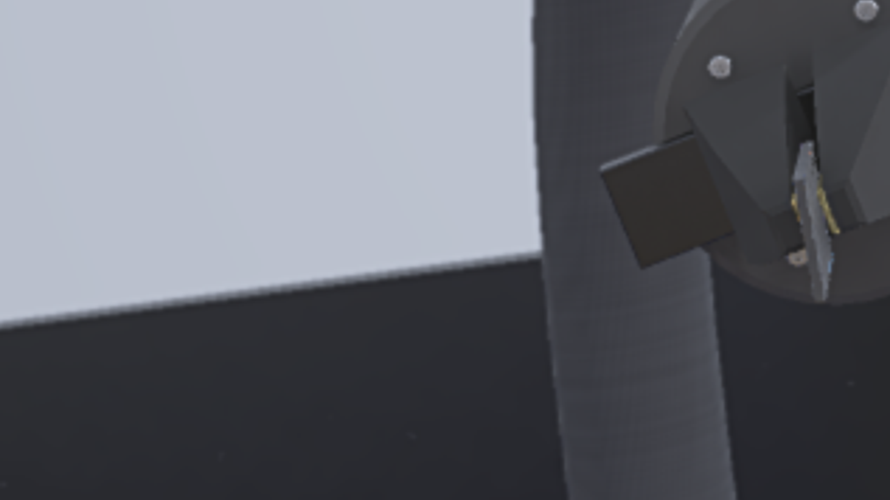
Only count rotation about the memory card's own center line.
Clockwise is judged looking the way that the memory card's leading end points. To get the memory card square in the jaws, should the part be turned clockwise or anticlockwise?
clockwise

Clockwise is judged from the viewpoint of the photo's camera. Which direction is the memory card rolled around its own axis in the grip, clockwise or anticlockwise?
clockwise
